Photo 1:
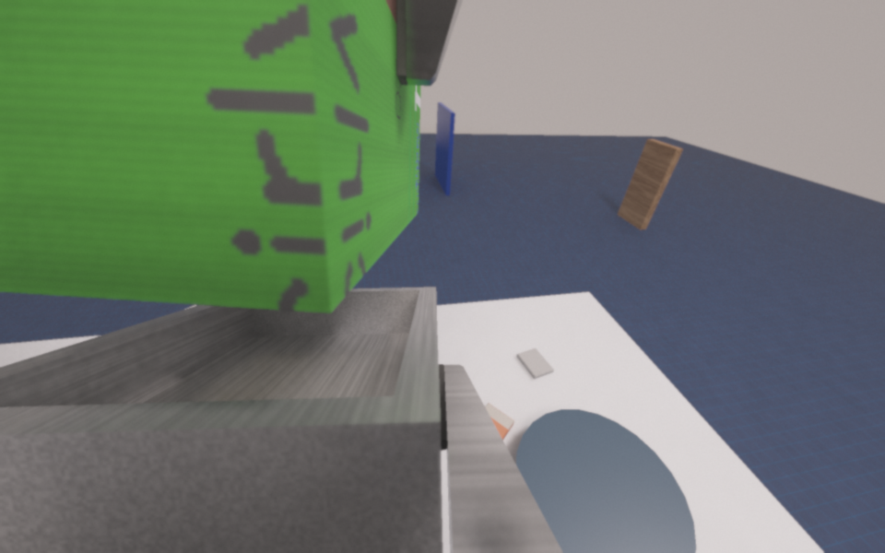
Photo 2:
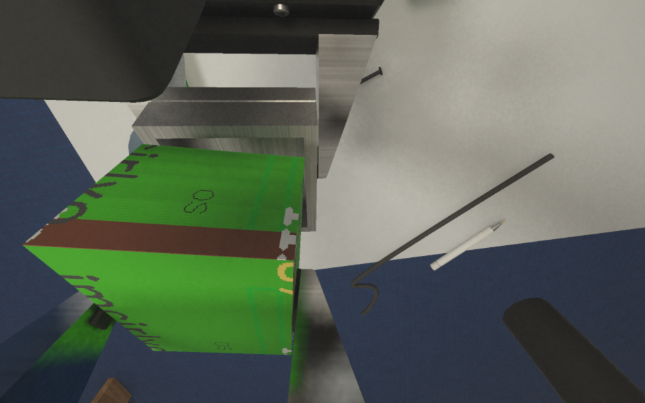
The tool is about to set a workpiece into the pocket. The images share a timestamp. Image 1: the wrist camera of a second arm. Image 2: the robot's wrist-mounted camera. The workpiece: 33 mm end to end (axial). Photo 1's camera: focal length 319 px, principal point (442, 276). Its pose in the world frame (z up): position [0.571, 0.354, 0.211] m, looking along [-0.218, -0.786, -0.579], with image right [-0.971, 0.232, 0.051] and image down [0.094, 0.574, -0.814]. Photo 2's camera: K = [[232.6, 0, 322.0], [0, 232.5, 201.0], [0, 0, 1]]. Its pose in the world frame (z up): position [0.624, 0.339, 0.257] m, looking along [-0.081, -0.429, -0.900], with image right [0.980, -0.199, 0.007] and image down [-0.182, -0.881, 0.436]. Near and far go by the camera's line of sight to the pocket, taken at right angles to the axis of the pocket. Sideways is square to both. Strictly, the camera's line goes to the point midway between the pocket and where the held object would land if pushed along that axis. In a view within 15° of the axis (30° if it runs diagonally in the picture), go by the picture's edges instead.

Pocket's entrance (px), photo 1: (288, 320)
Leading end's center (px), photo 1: (260, 229)
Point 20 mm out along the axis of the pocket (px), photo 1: (278, 211)
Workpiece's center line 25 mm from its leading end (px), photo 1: (233, 40)
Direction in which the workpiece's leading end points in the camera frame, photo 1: [-0.05, 0.94, 0.33]
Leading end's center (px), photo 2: (239, 219)
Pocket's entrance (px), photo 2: (250, 194)
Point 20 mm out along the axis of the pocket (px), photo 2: (243, 236)
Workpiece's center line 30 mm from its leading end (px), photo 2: (207, 305)
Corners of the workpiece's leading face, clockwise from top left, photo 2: (142, 143), (304, 157), (299, 265), (196, 260)
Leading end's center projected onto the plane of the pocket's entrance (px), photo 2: (246, 183)
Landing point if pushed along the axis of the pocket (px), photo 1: (270, 332)
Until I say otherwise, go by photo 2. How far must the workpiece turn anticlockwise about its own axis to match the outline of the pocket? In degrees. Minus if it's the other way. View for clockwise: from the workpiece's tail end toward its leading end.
4
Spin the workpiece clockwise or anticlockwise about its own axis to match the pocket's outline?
Anticlockwise
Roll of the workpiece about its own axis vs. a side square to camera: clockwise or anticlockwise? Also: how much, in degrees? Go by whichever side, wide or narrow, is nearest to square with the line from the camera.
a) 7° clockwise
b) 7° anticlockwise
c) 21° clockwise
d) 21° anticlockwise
d
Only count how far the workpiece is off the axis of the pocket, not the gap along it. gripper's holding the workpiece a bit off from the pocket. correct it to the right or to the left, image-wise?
to the right
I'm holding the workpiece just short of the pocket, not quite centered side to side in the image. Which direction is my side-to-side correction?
Rightward.
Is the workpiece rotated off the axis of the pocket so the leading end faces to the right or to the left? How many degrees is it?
Right, 7°
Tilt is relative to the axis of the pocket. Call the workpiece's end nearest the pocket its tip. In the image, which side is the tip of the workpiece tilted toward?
Right
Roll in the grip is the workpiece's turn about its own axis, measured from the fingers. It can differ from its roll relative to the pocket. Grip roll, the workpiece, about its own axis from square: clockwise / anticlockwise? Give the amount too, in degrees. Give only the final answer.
Clockwise, 4°
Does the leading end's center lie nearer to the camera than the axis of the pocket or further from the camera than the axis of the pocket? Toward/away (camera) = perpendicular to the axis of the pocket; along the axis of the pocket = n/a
Nearer
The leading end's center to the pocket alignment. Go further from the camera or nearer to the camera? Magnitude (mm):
Further, 6 mm
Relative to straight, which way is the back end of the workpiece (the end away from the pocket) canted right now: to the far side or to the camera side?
Camera side
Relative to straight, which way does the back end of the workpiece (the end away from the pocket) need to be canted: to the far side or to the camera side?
Far side
